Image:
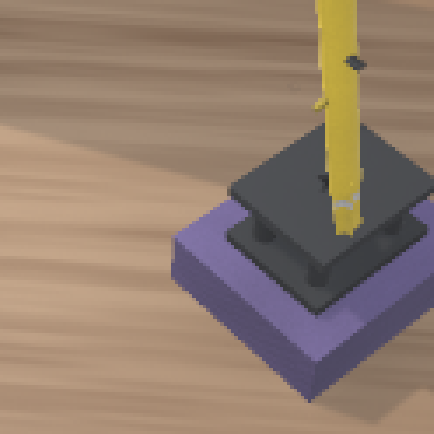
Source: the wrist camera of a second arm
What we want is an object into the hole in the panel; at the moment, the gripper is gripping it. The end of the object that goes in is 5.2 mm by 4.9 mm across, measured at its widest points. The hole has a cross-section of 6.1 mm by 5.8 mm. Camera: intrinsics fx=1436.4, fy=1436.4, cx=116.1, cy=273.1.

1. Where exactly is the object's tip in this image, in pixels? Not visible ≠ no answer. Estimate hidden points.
(347, 226)
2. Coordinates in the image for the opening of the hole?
(334, 182)
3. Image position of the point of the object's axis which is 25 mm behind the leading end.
(343, 146)
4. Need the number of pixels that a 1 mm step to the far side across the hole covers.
3.8
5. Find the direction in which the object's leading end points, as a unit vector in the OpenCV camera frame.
[0.16, 0.52, 0.84]
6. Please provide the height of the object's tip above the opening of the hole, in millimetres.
3.8
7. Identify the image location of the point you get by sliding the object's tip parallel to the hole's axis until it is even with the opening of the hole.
(344, 239)
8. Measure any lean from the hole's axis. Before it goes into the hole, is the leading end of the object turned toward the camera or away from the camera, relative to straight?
away
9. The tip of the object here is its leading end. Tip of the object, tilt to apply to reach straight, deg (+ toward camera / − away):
8°
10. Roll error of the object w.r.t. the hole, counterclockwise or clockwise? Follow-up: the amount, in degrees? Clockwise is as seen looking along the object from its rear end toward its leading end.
Hard to tell from this view: probably between 16° clockwise and 26° counterclockwise. I'd look again from closer, or from another side.
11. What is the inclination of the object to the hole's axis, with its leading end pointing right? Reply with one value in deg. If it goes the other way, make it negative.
+7
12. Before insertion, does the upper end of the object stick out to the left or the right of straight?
left
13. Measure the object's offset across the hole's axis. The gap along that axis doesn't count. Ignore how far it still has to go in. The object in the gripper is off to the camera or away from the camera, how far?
To the camera, 13.7 mm.
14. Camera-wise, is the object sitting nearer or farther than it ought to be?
nearer
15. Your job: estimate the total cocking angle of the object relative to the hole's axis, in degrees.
10
